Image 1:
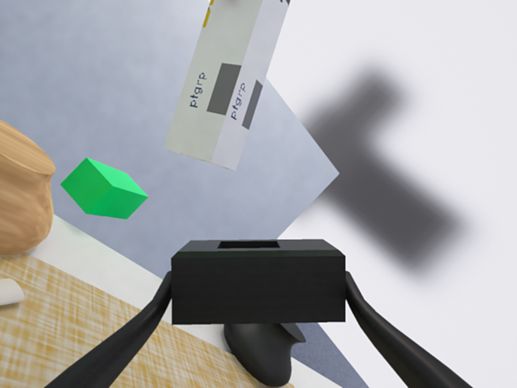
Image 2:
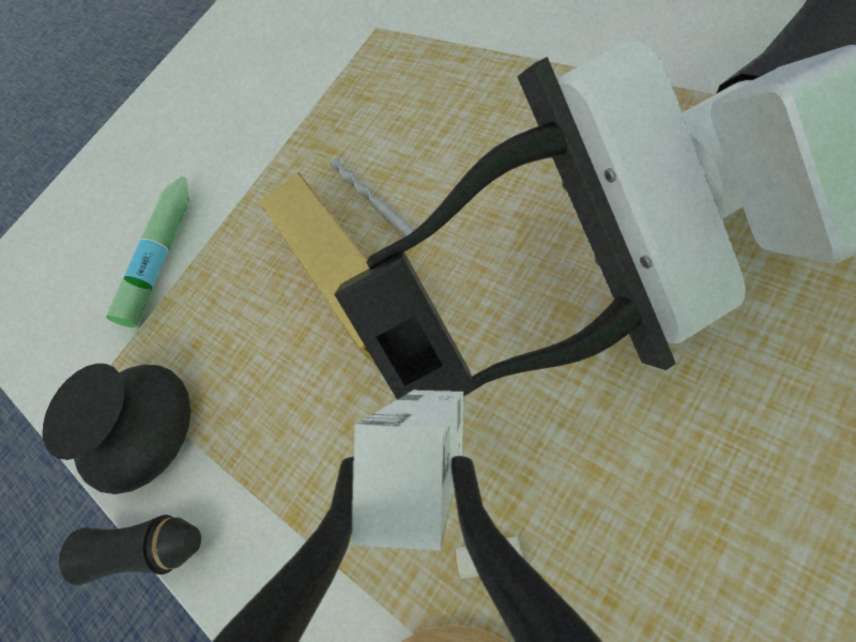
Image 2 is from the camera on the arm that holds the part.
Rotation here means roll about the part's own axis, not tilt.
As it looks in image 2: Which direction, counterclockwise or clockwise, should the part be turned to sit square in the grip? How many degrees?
1° counterclockwise

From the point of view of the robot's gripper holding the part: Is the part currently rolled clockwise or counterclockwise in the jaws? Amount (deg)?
1° clockwise

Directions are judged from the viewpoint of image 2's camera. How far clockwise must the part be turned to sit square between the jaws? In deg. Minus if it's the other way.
-1
